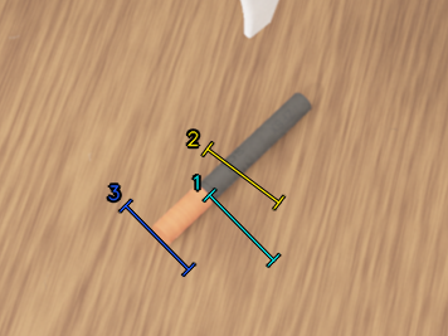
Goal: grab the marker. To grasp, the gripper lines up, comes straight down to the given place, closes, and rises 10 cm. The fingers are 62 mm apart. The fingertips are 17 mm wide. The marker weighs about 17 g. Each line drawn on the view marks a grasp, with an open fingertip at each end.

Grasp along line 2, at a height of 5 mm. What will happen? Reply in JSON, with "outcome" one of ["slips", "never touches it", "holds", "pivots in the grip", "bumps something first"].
{"outcome": "holds"}
